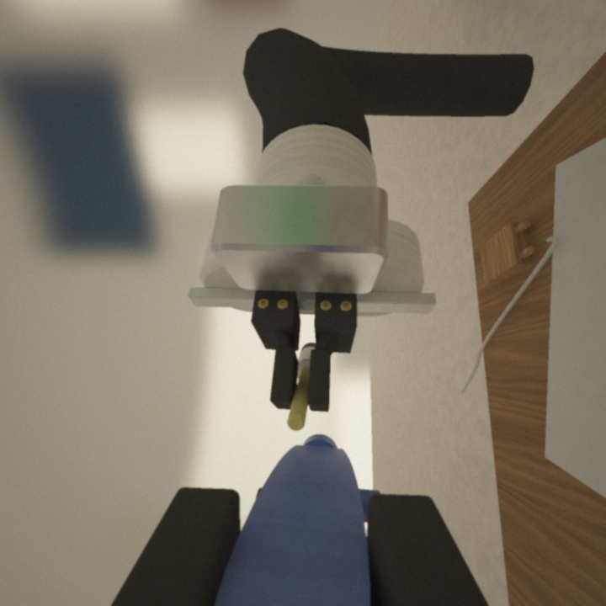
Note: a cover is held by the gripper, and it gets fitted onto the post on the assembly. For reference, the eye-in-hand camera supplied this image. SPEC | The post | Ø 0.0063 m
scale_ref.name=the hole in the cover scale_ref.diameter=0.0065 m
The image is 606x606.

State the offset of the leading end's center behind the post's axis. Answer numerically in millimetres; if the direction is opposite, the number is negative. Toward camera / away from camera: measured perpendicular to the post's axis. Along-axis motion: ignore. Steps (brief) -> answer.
Leading end at (319, 453), post at (295, 423)
Gap along the axis ≈ 10.2 mm
Pushed straight on, it lands at (320, 435)
Its miss has a component of 7.3 px away from the viewer
Scale that way ≈ 2.74 px/mm
Offset = 7.3 / 2.74 = 2.7 mm
Answer: 2.7
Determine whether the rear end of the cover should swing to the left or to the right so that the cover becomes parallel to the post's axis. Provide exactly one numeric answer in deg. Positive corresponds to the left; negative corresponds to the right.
-3
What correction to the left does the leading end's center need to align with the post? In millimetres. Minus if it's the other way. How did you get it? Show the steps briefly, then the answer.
Leading end at (319, 453), post at (295, 423)
Gap along the axis ≈ 10.2 mm
Pushed straight on, it lands at (320, 435)
Its miss has a component of 26.5 px to the right
Scale that way ≈ 2.96 px/mm
Offset = 26.5 / 2.96 = 9.0 mm
Answer: 9.0
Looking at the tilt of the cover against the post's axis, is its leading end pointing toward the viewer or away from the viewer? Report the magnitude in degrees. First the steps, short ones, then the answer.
If it were straight, the cover would be seen about 34° from end-on
It's seen about 15° from end-on
Its rear end leans 34 - 15 = 19° toward the viewer, so its leading end points away from the viewer
Answer: Away, 19°
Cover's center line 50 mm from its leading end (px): (305, 549)
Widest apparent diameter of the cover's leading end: 41 px
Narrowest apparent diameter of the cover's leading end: 38 px
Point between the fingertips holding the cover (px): (302, 558)
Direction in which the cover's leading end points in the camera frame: [0.10, 0.20, 0.97]
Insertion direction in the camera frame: [0.10, -0.14, 0.99]
